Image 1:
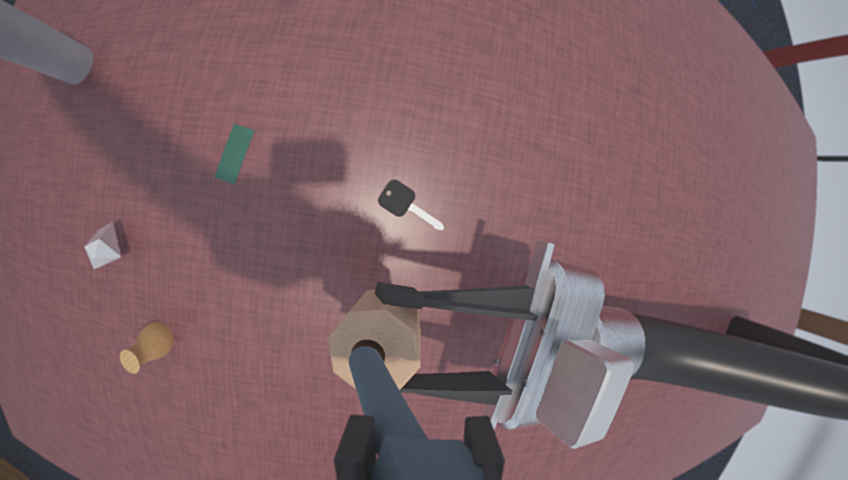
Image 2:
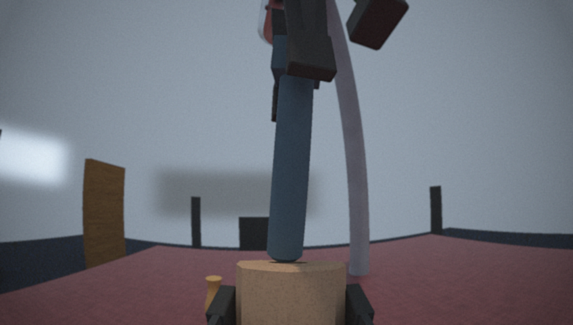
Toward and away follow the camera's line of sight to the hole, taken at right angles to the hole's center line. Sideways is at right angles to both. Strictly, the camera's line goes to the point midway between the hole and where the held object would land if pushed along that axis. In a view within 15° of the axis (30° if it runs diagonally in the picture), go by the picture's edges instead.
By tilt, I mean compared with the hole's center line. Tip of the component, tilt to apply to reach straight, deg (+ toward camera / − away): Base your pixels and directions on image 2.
18°
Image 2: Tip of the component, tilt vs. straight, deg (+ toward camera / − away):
-18°
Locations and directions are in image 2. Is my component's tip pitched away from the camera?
Yes.
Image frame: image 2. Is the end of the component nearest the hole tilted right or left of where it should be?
left
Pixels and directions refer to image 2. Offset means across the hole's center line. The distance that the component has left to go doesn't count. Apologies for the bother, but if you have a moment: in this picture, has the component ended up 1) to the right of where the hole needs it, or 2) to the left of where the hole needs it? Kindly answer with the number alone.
2
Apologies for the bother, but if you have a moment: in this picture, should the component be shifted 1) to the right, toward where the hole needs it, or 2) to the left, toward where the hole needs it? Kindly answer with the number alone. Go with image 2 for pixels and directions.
1
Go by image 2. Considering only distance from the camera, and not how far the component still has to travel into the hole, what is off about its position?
It is too far from the camera
